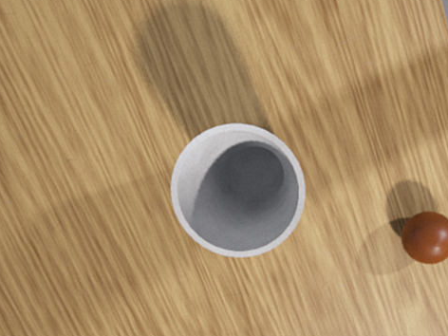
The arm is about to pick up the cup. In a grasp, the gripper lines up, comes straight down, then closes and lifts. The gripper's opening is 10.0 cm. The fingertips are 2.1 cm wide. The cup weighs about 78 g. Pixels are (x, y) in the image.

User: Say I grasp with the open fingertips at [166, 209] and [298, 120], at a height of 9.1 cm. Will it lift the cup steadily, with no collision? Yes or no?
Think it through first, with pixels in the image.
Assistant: Way in: clear.
The fingers overlap it by 2.2 cm from their tips.
Width at the pads: 7.4 cm
Once gripped, the pads press on it about 10° from head-on.
Weight: about 78 g
Center of mass: [249, 181], 1.6 cm horizontally from the middle of where it's gripped
The pads can hold that.
Answer: Yes
